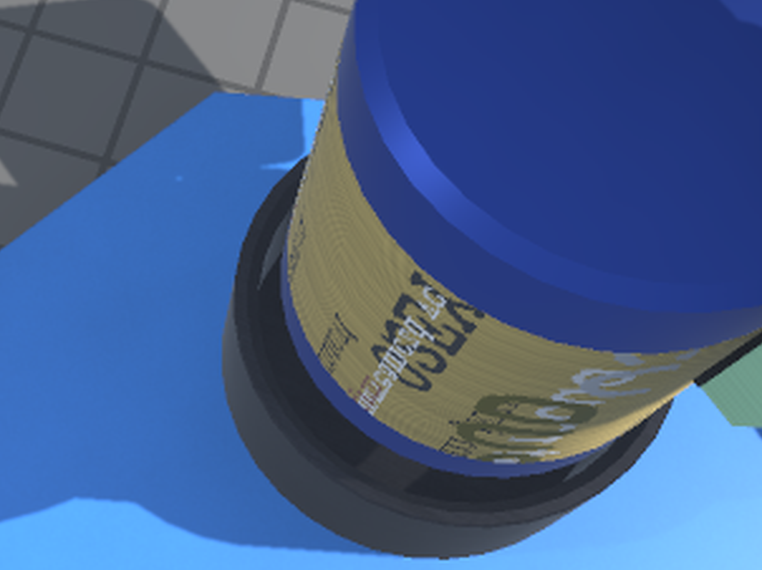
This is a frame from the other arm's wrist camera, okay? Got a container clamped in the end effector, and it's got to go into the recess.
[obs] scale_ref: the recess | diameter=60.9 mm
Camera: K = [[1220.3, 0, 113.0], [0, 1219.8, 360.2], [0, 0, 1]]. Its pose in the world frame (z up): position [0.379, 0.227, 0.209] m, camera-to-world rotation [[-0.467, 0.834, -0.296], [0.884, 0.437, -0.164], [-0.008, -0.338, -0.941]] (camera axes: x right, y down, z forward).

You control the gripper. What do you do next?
Shift the container 1.2 mm left. Then push it straight in.

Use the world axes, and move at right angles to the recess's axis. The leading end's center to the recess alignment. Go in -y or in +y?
-y

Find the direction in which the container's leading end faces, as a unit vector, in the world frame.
[0.00, 0.00, -1.00]
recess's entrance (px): (457, 306)
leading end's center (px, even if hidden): (474, 291)
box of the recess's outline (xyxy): [260, 133, 657, 498]
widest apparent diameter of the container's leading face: 371 px
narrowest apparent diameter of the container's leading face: 325 px
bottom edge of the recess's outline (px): (477, 499)
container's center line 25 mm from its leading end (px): (525, 216)
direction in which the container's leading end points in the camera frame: [0.01, 0.34, 0.94]
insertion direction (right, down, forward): [0.01, 0.34, 0.94]
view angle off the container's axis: 28°
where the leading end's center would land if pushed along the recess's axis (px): (465, 303)
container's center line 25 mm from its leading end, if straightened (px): (525, 216)
